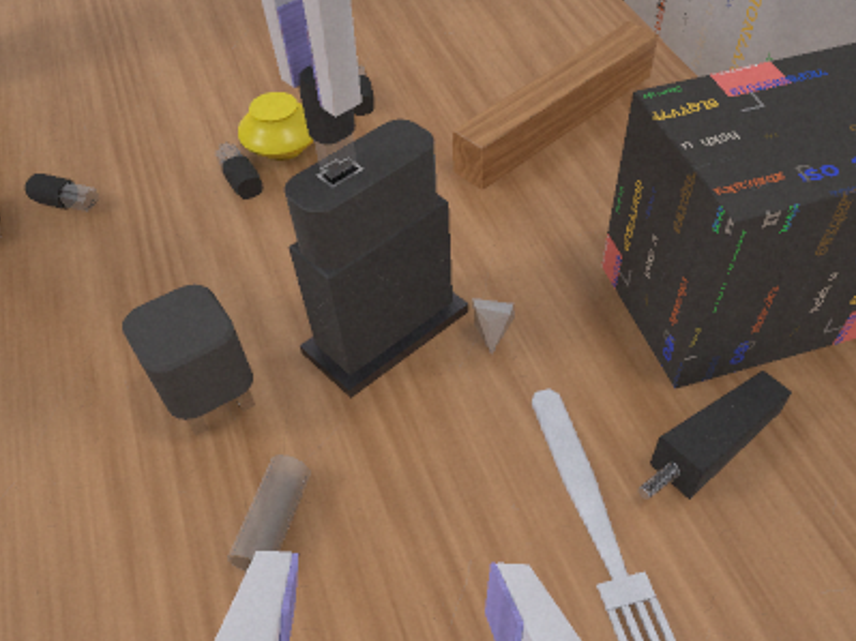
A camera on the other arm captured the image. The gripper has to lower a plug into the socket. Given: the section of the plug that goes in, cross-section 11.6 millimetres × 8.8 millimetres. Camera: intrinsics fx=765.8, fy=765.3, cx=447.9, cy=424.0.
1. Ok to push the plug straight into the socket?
Yes. It's lined up and straight, so push it straight in.
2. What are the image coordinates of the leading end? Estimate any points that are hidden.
[338, 167]
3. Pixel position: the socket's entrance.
[340, 172]
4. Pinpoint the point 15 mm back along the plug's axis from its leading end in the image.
[332, 131]
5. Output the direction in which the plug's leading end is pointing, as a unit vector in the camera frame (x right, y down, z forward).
[0.03, 0.56, 0.83]
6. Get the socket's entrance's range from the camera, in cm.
29.1 cm
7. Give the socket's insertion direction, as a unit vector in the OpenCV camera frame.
[0.03, 0.56, 0.83]
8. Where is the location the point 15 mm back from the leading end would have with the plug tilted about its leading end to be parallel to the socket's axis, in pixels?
[332, 130]
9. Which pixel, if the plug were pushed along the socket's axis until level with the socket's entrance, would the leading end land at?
[339, 172]
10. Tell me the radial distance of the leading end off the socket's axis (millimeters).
0.3 mm
